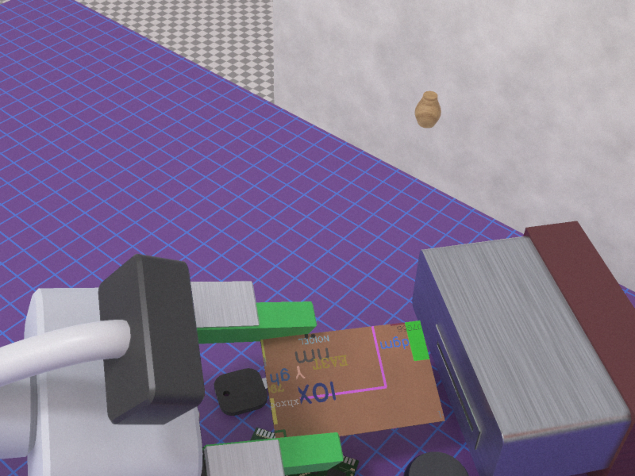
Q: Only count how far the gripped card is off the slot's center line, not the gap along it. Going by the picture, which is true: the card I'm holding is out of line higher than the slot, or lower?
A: higher

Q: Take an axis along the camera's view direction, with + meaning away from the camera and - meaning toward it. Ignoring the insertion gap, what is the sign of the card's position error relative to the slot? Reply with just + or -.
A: -

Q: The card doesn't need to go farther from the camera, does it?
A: Yes, it does.

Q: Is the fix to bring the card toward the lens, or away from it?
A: Away from the lens, 3.2 mm.

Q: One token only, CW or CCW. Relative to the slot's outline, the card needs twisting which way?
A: CCW

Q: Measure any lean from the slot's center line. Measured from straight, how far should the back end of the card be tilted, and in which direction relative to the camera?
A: 3°, away from the camera

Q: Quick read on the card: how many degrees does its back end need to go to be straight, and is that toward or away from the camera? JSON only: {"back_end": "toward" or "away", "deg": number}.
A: {"back_end": "away", "deg": 3}

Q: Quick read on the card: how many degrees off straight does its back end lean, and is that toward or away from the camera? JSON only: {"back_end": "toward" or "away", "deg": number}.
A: {"back_end": "toward", "deg": 3}
